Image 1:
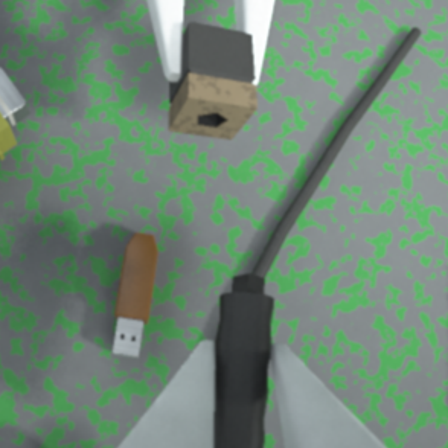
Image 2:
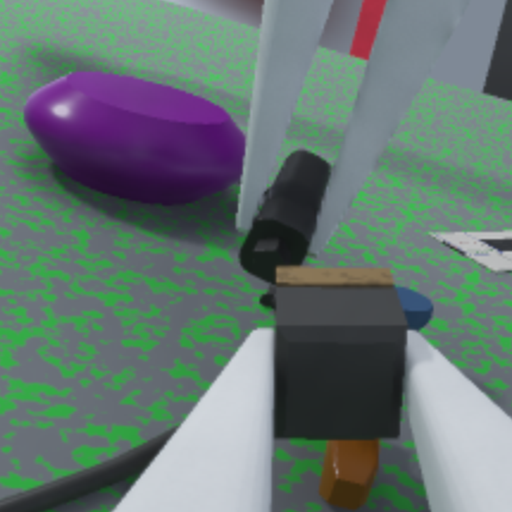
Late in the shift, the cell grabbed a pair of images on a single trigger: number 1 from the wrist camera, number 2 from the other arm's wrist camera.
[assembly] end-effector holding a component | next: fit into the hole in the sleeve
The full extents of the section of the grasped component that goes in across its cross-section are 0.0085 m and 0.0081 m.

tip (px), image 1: [249, 278]
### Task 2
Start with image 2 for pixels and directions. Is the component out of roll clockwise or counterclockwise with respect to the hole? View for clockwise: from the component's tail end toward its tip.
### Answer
counterclockwise
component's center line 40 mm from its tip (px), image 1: [236, 428]
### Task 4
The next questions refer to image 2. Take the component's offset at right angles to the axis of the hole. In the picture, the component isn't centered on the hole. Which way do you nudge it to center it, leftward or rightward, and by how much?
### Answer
Rightward, 12.0 mm
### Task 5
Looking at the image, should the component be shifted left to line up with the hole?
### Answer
No
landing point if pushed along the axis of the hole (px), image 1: [242, 134]
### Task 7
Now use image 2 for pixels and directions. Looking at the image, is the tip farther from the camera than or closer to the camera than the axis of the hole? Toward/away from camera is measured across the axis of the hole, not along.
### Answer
farther
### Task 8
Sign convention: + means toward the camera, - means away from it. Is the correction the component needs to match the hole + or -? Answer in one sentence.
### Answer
The correction is +.
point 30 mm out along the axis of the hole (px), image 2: [324, 262]
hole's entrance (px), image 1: [211, 120]
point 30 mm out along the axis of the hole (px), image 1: [213, 222]
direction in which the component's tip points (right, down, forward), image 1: [0.10, -0.77, 0.64]
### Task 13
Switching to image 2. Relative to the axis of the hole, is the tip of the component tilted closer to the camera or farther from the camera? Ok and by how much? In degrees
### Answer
farther, 4°
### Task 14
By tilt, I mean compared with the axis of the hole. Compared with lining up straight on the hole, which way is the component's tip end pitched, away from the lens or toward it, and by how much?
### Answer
Away from the lens, 4°
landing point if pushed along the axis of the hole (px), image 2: [264, 346]
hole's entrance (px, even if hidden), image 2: [331, 319]
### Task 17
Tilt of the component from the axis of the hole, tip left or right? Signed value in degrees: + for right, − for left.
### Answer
-9
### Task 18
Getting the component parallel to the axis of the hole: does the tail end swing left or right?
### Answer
left
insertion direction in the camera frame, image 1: [-0.01, -0.84, 0.54]
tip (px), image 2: [268, 264]
